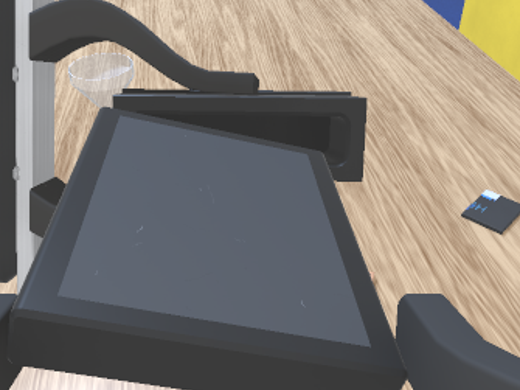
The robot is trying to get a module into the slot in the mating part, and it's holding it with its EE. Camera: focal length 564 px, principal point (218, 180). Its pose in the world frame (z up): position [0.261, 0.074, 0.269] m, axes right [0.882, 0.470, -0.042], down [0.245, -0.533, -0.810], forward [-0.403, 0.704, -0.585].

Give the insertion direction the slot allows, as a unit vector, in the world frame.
[-0.44, 0.78, -0.44]
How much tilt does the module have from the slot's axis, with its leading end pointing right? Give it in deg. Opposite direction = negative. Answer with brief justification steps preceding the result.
Leading end at (210, 147)
50 mm back along its center line: (211, 247)
If it were straight, that would be at (208, 174)
The difference has a component of 2.3 px right
At about 4.63 px/mm, that's 2.3 / 4.63 = 0.5 mm
Its tail end leans asin(0.5 / 50) = 1° that way, so its leading end points left
=> -1
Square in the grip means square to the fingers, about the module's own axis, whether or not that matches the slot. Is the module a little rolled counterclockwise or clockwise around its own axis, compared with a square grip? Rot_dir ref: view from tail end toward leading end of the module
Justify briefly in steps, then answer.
Across its leading end, its midline runs from (100, 124) to (315, 168)
Square in the fingers, that would run from (100, 148) to (320, 146)
So it's rolled about 13° clockwise
=> clockwise
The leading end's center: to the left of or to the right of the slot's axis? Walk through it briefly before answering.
Leading end at (210, 147), slot at (239, 138)
Gap along the axis ≈ 16.2 mm
Pushed straight in, it lands at (211, 141)
Its miss has a component of 28.3 px left
Scale that way ≈ 3.06 px/mm
Offset = 28.3 / 3.06 = 9.2 mm
=> left
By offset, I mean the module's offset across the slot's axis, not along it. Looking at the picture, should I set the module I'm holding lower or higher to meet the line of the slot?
higher
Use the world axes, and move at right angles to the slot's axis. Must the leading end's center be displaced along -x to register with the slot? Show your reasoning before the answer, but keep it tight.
Move right ≈ 9.2 mm, along [0.88, 0.47, -0.04]
Move toward the bottom of the picture ≈ -0.8 mm, along [0.17, -0.40, -0.90]
x: 9.2 × 0.88 + -0.8 × 0.17 = 8.0 mm
=> no
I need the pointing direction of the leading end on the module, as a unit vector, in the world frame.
[-0.48, 0.87, -0.11]
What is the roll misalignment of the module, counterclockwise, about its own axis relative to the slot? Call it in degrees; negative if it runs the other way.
-12
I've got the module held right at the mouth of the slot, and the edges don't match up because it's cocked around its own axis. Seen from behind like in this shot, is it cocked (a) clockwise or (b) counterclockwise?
a
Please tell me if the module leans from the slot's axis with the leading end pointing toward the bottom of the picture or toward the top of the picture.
up
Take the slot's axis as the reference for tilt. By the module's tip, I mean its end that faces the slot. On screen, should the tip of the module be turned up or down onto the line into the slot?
down
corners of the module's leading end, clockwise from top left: (102, 107), (321, 153), (310, 183), (98, 141)
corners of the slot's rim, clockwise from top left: (131, 114), (347, 116), (345, 163), (132, 160)
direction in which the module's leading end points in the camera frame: [-0.01, -0.50, 0.87]
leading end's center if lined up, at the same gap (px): (241, 144)
